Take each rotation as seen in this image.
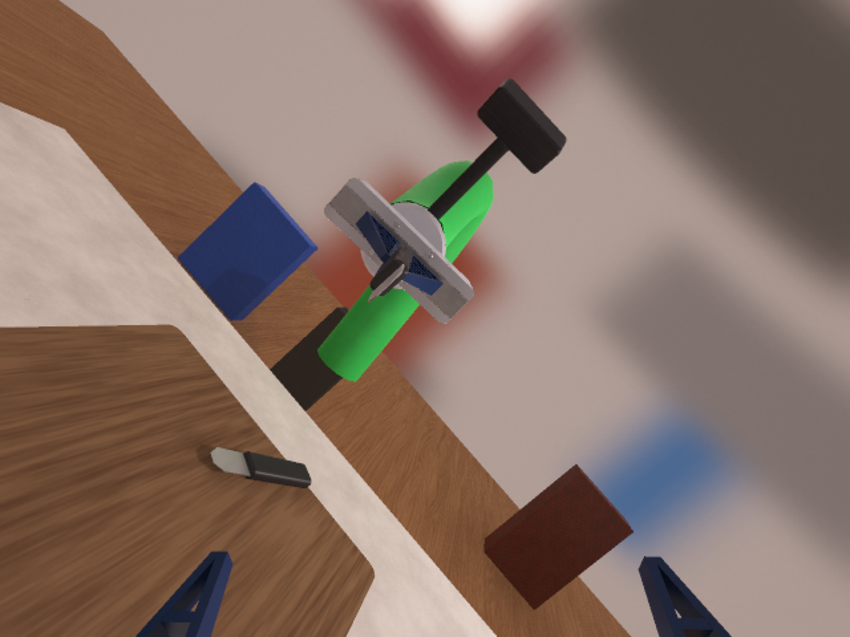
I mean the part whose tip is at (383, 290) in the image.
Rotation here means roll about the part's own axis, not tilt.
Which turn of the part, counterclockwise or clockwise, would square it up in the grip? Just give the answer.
Counterclockwise
